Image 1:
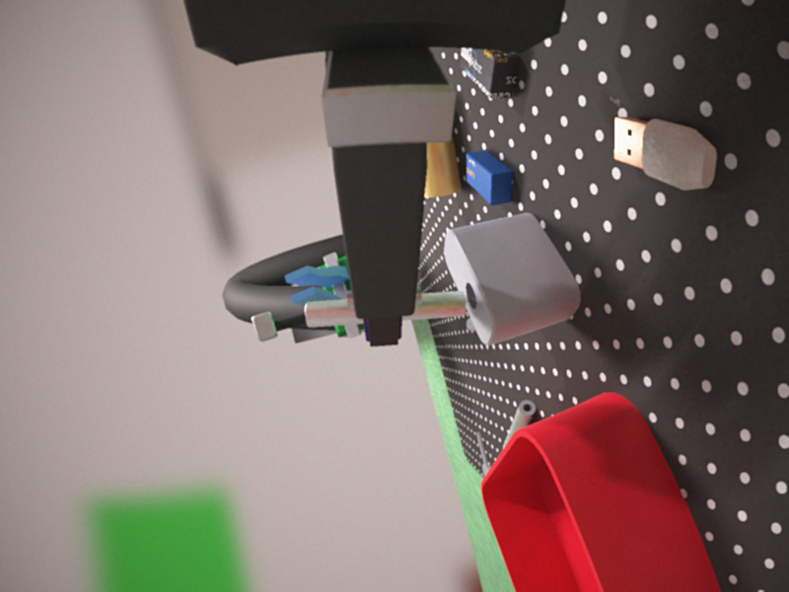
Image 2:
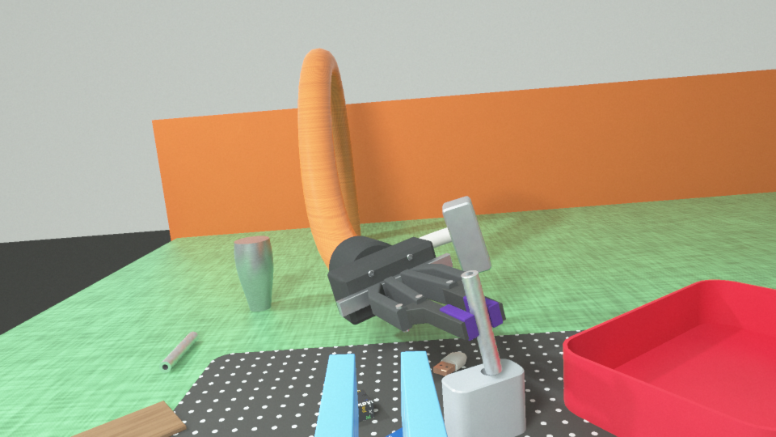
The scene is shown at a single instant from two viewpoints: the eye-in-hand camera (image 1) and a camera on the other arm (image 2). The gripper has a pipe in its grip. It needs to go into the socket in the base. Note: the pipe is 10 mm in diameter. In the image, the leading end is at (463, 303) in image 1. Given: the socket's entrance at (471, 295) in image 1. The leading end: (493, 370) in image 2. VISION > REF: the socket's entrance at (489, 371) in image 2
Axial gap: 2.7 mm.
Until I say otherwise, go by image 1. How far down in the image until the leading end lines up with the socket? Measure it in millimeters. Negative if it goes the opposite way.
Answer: -2.1
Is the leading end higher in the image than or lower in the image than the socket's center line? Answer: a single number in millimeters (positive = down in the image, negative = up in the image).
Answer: 2.1
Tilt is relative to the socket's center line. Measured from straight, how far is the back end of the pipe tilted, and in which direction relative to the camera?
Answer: 3°, away from the camera
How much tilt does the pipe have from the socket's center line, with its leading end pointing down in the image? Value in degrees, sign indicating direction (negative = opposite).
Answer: 11
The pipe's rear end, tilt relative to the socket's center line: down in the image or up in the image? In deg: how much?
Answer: Up, 11 degrees
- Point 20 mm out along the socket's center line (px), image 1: (422, 308)
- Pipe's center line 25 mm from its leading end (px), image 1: (400, 308)
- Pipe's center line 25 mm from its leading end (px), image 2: (484, 332)
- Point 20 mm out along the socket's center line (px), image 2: (488, 339)
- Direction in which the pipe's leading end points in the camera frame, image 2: [0.27, 0.94, 0.22]
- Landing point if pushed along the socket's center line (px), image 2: (494, 374)
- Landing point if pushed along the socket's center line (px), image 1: (469, 301)
